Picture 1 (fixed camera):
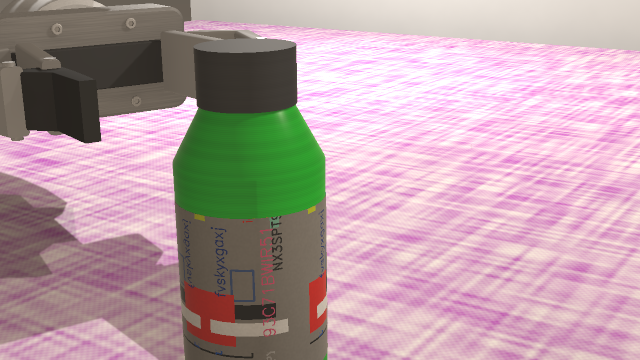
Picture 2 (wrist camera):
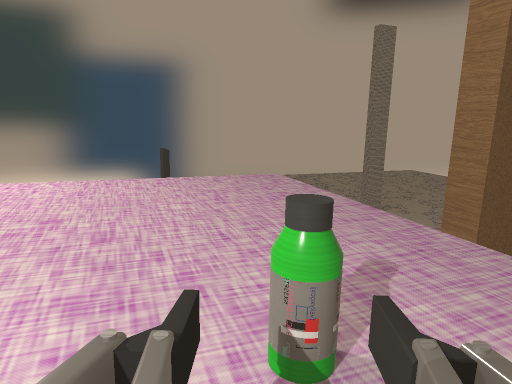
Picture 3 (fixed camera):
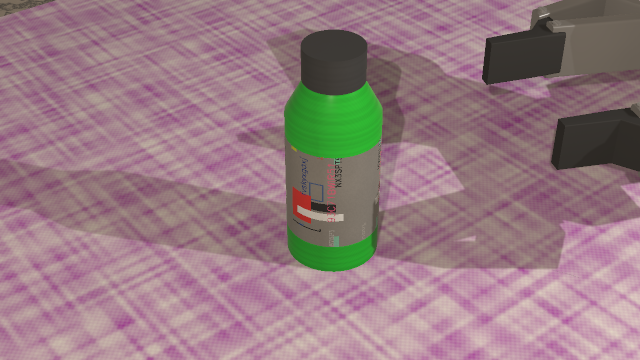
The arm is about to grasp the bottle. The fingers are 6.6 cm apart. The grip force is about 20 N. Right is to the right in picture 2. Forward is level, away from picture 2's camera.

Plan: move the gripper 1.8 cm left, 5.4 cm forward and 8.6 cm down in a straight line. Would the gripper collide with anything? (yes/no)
yes
